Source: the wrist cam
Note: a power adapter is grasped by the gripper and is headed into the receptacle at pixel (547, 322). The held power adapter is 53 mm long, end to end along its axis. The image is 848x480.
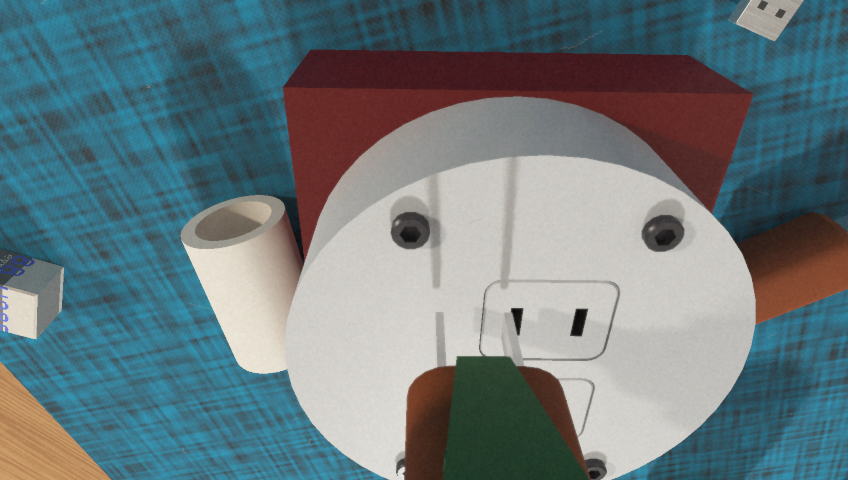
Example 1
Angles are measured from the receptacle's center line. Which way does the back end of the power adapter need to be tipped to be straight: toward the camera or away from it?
The back end needs to be tipped away from the camera.

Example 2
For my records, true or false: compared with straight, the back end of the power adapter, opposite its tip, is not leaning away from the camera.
True

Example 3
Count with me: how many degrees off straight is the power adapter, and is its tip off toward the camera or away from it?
2.0 degrees, away from the camera.

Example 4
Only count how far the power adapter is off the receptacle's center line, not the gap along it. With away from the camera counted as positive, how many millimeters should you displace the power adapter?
7 mm

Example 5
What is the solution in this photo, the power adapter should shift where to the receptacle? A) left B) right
B

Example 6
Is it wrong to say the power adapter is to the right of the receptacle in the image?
Yes

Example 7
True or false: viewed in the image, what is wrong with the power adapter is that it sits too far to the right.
False
